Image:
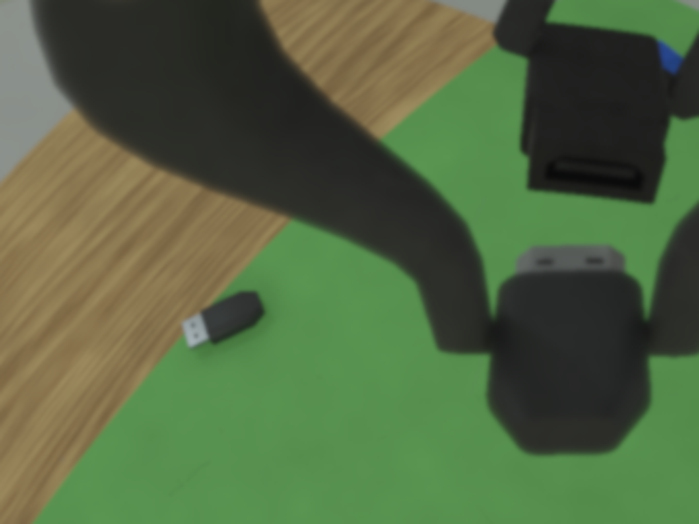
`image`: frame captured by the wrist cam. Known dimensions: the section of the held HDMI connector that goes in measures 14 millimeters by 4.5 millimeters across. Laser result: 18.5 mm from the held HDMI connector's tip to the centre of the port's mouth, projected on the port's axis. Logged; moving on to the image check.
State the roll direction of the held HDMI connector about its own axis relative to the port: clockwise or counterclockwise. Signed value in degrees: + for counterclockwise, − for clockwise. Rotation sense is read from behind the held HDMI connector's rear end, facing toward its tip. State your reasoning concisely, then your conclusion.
Across its tip, its midline runs from [516, 259] to [625, 256]
Matched to the port, that would run from [516, 252] to [624, 264]
So it's rolled about 10° counterclockwise
Answer: 10
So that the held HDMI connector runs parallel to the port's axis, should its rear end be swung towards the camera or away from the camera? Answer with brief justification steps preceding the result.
If it were straight, the held HDMI connector would be seen about 40° from end-on
It's seen about 34° from end-on
Its rear end leans 40 - 34 = 6° towards the camera, so its tip points away from the camera
Answer: away
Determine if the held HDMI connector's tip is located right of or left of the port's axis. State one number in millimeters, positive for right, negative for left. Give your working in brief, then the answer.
Tip at [570, 257], port at [595, 172]
Gap along the axis ≈ 18.5 mm
Pushed straight in, it lands at [571, 179]
Its miss has a component of 24.6 px left
Scale that way ≈ 7.05 px/mm
Offset = 24.6 / 7.05 = 3.5 mm
Answer: -3.5
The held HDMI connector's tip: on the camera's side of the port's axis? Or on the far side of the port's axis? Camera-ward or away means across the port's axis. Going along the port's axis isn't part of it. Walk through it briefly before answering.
Tip at [570, 257], port at [595, 172]
Gap along the axis ≈ 18.5 mm
Pushed straight in, it lands at [571, 179]
Its miss has a component of 7.0 px away from the camera
Scale that way ≈ 5.43 px/mm
Offset = 7.0 / 5.43 = 1.3 mm
Answer: far side
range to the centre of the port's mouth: 13.1 cm
